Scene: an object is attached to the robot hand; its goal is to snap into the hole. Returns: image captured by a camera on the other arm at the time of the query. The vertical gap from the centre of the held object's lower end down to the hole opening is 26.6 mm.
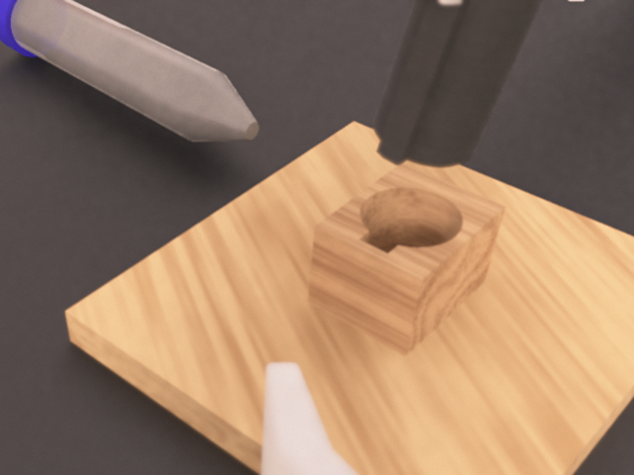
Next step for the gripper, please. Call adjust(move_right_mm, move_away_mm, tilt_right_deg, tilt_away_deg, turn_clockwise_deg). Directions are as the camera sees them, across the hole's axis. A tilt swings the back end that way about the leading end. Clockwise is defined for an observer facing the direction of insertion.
adjust(0.7, 11.2, -10, -3, 2)
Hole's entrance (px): [411, 216]
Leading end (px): [421, 141]
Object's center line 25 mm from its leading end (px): [467, 23]
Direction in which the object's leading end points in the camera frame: [-0.16, 0.69, 0.70]
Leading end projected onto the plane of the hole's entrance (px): [403, 244]
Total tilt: 10 degrees
